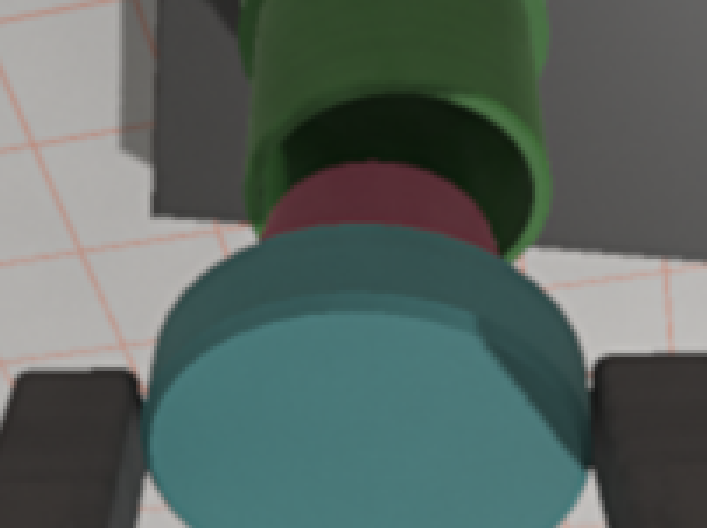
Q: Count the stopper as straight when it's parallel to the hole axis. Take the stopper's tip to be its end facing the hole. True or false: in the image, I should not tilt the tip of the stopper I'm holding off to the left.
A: False

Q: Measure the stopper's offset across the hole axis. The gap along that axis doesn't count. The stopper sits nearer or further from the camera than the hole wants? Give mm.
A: Nearer, 1.4 mm.

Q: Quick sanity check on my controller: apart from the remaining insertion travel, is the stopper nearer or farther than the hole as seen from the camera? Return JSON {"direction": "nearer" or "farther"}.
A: {"direction": "nearer"}

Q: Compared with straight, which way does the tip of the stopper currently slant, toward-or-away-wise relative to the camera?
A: Away from the camera

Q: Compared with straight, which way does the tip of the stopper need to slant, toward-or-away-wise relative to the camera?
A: Toward the camera

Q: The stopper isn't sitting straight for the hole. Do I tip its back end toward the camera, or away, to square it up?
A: Away

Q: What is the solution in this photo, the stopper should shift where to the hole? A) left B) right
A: B
